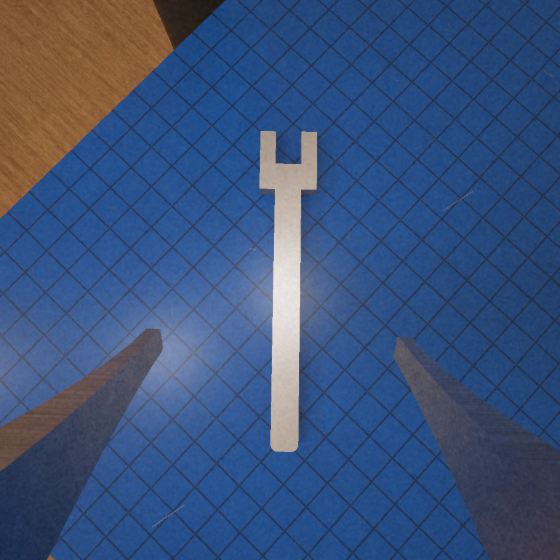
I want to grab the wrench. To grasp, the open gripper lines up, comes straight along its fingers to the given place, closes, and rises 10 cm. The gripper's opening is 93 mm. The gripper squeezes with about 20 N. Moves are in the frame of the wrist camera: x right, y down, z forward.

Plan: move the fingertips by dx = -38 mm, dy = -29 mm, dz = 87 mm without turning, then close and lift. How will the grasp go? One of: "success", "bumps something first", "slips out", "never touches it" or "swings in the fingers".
bumps something first
